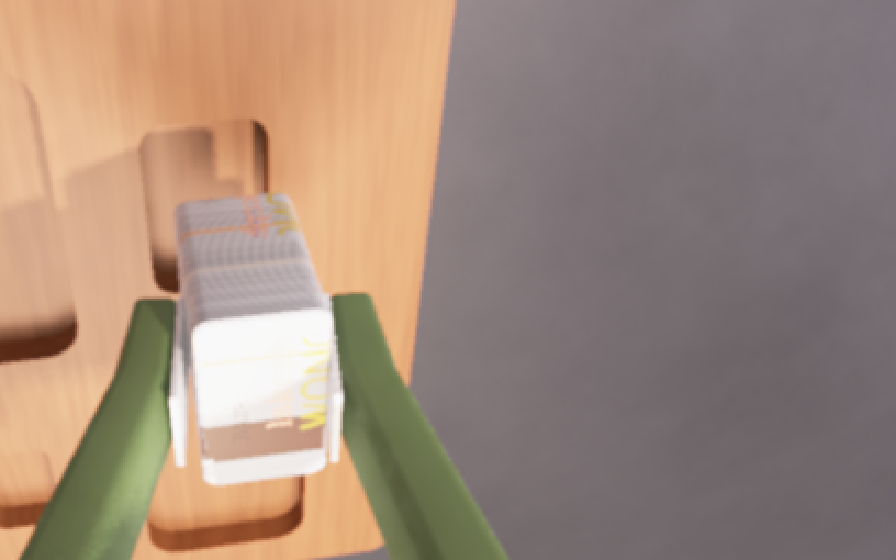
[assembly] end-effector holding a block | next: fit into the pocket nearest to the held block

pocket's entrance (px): (208, 211)
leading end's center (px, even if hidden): (235, 278)
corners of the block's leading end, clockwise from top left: (175, 203), (288, 192), (287, 343), (188, 354)
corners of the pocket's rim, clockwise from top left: (136, 127), (268, 115), (270, 283), (154, 296)
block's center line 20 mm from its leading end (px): (250, 341)
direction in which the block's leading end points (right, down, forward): [-0.16, -0.63, 0.76]
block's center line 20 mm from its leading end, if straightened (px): (250, 342)
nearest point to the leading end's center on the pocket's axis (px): (224, 284)
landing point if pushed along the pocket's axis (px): (218, 205)

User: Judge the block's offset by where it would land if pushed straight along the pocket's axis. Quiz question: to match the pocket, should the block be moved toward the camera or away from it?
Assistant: Away from it

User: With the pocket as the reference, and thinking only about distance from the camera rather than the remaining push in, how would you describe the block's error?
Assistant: Closer to the camera than the target

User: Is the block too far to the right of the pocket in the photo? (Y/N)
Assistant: Y

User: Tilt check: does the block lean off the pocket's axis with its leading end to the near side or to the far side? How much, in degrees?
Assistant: 0°

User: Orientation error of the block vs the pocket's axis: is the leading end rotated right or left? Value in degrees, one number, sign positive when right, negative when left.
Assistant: 0
